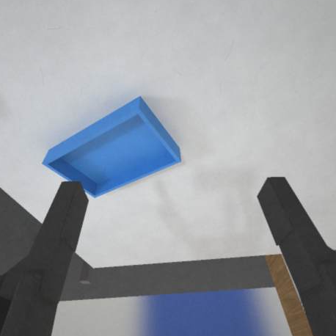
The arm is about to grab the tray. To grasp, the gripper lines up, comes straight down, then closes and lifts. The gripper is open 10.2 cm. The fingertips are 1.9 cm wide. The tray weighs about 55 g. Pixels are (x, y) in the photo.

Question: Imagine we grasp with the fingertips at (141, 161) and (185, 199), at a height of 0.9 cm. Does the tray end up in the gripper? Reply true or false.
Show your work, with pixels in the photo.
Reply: Way in: clear.
The fingers overlap it by 1.3 cm from their tips.
Width at the pads: 0.8 cm
Once gripped, the pads press on it head-on.
Weight: about 55 g
Center of mass: (114, 153), 4.3 cm horizontally from the middle of where it's gripped
The pads can hold that.
Answer: true
